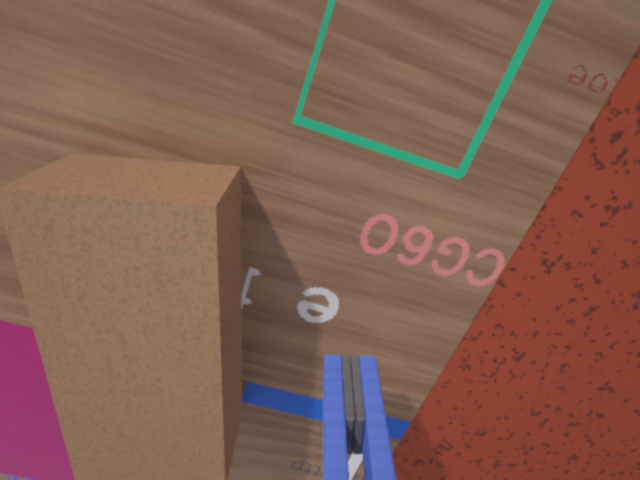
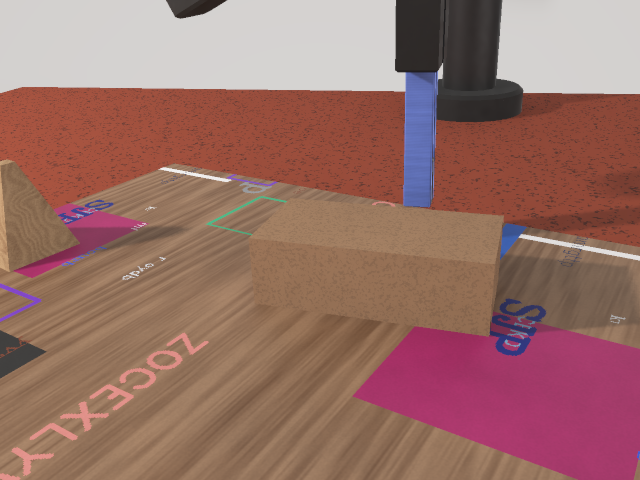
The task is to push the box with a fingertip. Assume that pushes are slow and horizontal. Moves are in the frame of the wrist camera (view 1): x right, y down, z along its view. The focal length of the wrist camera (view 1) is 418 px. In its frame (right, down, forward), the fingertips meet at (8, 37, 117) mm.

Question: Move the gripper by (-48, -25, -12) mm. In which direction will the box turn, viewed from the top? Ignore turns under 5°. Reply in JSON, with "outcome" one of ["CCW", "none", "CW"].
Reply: {"outcome": "CCW"}

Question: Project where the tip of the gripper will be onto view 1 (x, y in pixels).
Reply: (164, 289)

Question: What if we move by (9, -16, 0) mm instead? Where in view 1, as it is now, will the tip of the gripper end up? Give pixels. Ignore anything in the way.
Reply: (379, 314)
